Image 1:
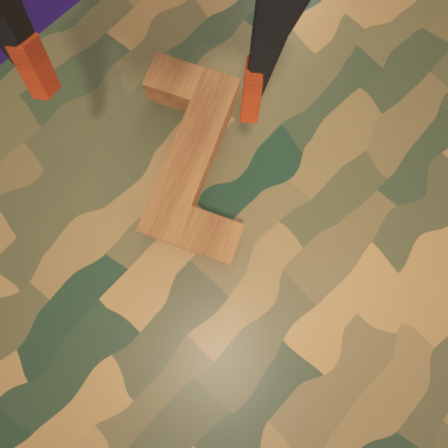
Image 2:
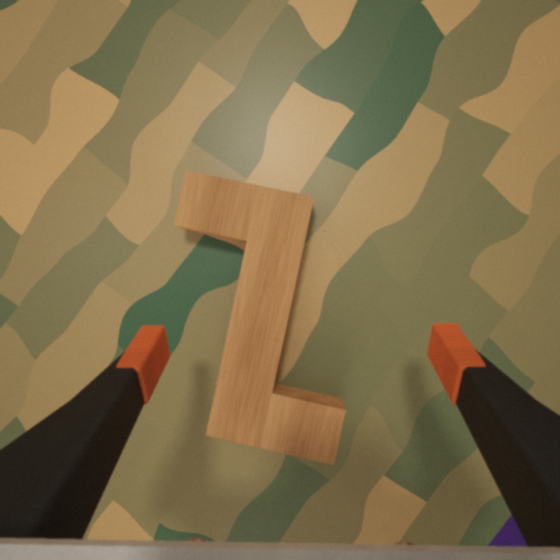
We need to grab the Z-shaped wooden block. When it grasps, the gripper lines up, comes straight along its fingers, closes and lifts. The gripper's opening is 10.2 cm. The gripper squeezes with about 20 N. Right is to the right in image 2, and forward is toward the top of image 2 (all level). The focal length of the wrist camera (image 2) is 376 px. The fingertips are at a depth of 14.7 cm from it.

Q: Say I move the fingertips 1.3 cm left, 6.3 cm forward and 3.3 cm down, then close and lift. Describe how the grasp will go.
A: The fingers miss it, and close on air.

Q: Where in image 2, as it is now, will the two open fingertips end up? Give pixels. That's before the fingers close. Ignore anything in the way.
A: [165, 198] and [377, 193]

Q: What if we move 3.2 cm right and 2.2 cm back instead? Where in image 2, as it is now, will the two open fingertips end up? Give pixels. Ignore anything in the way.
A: [248, 396] and [513, 396]
